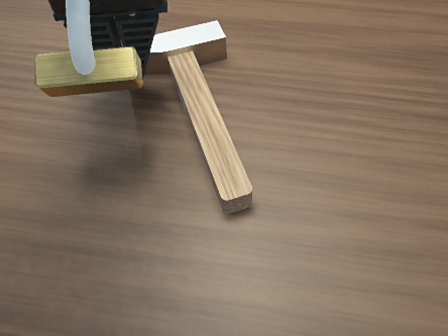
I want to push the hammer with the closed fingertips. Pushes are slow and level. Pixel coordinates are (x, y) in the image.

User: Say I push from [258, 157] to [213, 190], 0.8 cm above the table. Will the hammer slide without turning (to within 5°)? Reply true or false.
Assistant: false
